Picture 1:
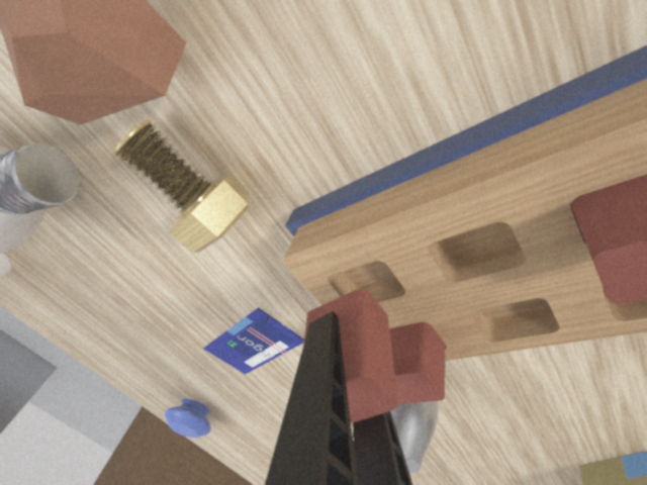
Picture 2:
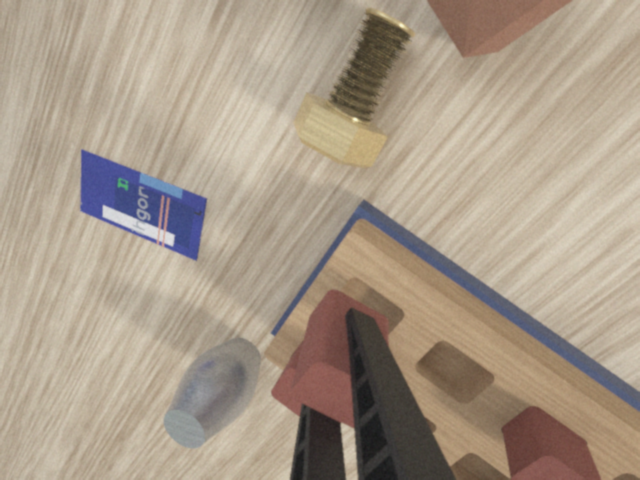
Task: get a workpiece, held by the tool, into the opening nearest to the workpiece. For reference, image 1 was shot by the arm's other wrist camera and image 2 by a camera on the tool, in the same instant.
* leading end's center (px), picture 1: (347,315)
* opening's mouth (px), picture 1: (365,285)
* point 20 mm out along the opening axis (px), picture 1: (355,328)
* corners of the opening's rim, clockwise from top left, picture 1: (324,277), (382,258), (408,294), (351,309)
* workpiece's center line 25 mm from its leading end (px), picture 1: (347,376)
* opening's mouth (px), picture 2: (366,310)
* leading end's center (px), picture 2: (348,319)
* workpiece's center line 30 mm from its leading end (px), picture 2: (340,386)
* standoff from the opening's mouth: 13 mm
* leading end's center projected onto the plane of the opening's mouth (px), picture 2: (355,302)
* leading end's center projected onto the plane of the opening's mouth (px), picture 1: (354,289)
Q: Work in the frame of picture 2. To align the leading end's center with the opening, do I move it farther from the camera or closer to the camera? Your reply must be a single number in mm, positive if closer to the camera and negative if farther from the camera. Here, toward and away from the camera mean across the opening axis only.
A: -1
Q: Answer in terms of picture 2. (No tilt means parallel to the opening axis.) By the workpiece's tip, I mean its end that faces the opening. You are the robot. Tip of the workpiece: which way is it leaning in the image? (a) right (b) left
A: b
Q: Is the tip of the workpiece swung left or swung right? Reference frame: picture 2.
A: It's swung left.
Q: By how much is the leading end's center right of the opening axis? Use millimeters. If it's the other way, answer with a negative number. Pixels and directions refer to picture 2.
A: -5
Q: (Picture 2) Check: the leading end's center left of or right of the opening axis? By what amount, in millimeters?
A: left, 5 mm
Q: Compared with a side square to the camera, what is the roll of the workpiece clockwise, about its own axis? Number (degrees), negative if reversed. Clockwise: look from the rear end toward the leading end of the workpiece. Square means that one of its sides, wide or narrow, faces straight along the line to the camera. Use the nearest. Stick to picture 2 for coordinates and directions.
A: +26.6
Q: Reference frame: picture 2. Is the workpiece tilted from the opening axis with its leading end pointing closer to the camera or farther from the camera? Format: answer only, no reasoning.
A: closer
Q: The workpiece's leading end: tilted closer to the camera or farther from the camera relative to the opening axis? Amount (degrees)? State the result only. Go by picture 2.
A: closer, 5.8°
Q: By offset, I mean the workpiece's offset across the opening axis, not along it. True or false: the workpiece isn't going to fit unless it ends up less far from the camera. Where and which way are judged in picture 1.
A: True
